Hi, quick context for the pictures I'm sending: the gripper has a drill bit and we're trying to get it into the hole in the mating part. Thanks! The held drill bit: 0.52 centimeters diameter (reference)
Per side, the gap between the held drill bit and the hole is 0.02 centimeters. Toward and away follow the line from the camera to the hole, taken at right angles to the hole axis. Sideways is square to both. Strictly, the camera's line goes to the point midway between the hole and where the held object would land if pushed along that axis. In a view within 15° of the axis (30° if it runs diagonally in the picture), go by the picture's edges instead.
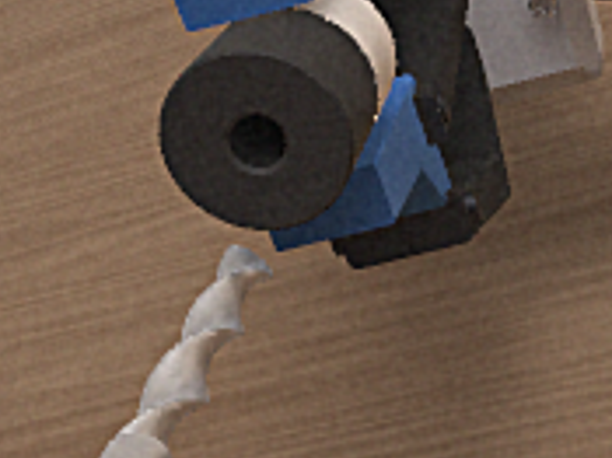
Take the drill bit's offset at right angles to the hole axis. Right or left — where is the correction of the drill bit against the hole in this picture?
Left
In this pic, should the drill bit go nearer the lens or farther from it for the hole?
Nearer
